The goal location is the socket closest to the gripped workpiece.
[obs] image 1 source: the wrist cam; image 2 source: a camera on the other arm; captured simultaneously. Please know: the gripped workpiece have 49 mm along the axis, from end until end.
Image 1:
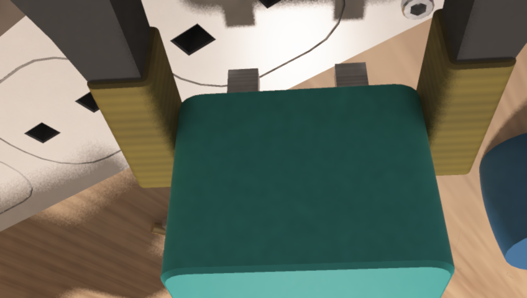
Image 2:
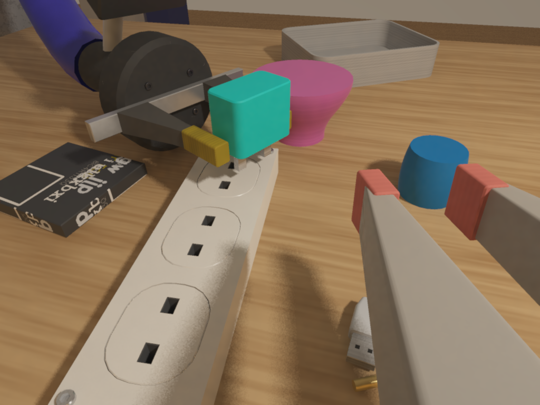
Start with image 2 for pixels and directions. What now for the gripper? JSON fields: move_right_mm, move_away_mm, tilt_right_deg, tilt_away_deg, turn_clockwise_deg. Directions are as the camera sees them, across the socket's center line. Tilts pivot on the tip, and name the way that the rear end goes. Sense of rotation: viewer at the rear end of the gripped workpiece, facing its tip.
{"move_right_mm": -15.6, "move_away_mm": -1.6, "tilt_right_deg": 0, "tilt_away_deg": 0, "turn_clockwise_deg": -33}

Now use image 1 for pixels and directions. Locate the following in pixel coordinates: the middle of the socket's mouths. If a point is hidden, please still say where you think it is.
(231, 16)

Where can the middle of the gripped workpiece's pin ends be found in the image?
(296, 70)

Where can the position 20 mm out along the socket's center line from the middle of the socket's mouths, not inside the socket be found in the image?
(228, 90)

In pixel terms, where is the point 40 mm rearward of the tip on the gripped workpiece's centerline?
(304, 247)

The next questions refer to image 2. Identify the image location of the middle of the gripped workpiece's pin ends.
(253, 161)

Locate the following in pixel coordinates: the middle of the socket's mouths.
(229, 174)

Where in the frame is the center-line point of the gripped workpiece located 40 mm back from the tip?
(250, 100)

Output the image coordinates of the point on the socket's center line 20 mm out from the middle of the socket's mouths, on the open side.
(226, 147)

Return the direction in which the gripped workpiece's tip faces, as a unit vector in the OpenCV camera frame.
[0.01, 0.78, 0.62]

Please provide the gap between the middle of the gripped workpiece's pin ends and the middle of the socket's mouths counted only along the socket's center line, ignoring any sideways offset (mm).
8 mm

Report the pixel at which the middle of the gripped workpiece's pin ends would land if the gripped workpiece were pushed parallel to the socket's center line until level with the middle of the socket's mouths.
(253, 172)

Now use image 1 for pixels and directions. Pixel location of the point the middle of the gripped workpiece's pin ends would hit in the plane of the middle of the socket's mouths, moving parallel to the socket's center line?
(295, 44)
